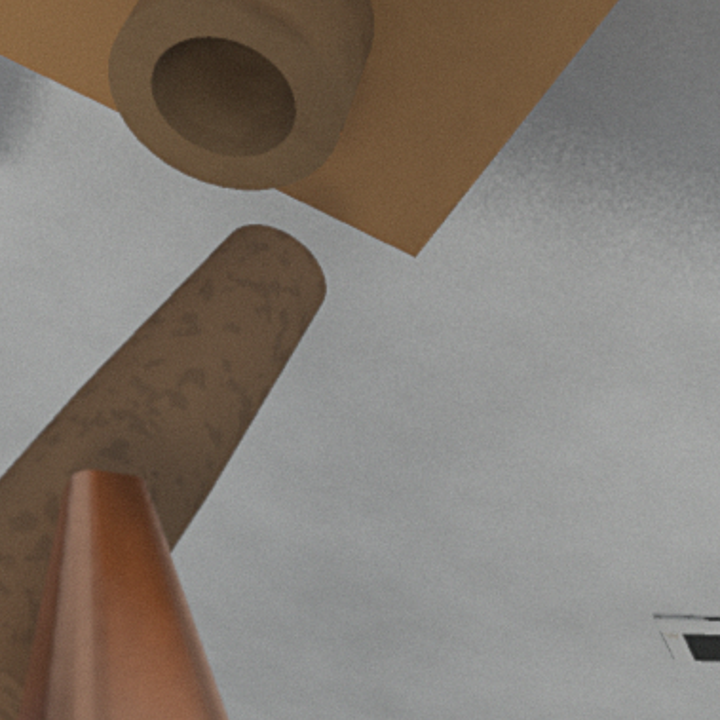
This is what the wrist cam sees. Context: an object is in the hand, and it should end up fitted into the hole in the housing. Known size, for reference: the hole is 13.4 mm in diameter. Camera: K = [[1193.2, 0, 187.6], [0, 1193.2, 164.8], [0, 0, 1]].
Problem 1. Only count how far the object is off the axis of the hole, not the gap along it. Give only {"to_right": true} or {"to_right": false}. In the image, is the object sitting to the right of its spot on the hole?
{"to_right": true}

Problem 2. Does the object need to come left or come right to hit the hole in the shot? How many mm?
Left, 10.1 mm

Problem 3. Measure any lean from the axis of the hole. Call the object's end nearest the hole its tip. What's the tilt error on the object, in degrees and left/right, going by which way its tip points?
13° right

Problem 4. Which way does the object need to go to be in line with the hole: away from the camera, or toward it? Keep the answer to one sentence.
It needs to go toward the camera.

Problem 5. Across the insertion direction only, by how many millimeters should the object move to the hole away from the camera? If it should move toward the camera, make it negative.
-9.5 mm

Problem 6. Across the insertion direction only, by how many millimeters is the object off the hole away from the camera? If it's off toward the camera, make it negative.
+9.5 mm
